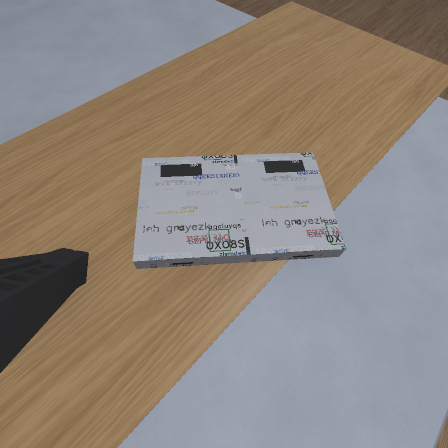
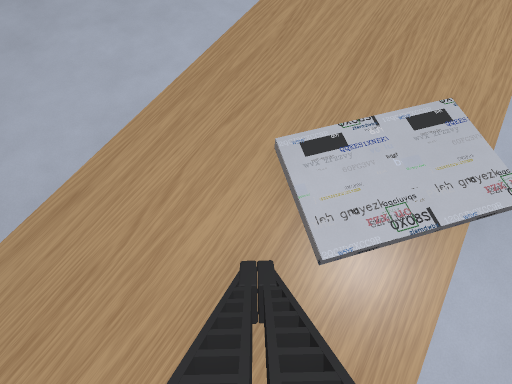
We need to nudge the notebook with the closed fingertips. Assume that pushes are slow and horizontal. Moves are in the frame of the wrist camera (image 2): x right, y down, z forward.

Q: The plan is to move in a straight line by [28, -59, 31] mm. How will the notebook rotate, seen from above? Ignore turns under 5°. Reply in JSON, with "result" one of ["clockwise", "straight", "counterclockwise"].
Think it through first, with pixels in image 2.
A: The push goes from [257, 277] to [302, 167].
In image 2, it goes mostly up.
The center of mass is at [392, 172].
The push's line passes left of the center of mass.
Pushing up, left of the center of mass, turns it clockwise.
Answer: {"result": "clockwise"}
